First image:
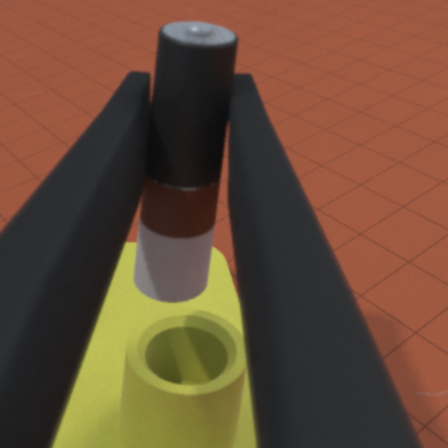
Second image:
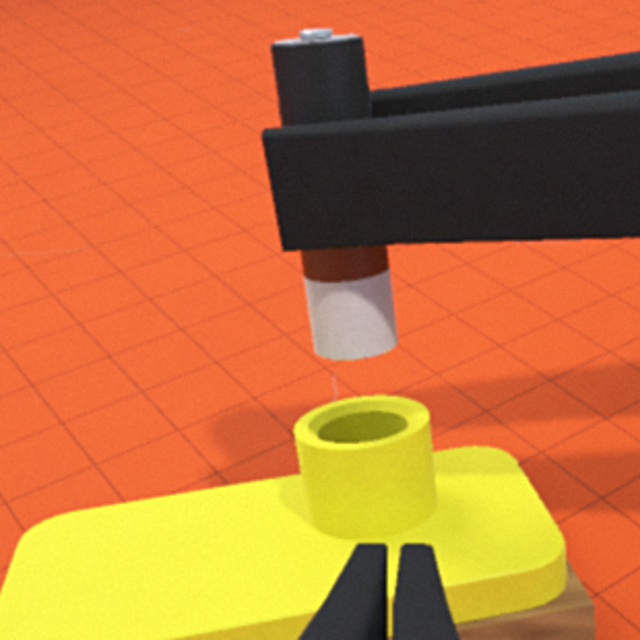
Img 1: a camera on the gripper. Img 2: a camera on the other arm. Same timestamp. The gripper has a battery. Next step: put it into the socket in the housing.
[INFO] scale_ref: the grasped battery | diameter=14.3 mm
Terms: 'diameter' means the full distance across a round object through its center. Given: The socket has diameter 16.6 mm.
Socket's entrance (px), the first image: (187, 347)
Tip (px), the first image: (170, 280)
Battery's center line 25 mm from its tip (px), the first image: (184, 161)
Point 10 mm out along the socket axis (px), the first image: (193, 304)
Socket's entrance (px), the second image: (362, 421)
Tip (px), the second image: (356, 347)
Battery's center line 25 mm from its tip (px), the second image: (337, 201)
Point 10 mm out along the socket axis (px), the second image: (355, 369)
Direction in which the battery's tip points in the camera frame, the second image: [0.07, 0.92, 0.39]
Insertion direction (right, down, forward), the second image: [0.07, 0.92, 0.39]
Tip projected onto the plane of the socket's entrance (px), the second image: (367, 431)
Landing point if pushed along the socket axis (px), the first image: (162, 350)
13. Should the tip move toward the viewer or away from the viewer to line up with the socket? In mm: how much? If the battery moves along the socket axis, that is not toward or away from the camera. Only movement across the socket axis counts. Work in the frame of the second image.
Away, 5.0 mm
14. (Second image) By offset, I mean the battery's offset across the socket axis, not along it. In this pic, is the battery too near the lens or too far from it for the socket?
Too near
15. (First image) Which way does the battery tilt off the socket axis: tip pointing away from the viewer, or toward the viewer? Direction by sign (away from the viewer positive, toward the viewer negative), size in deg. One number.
0
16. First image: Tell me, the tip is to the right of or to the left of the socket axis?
Left
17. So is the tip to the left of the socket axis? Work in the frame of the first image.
Yes
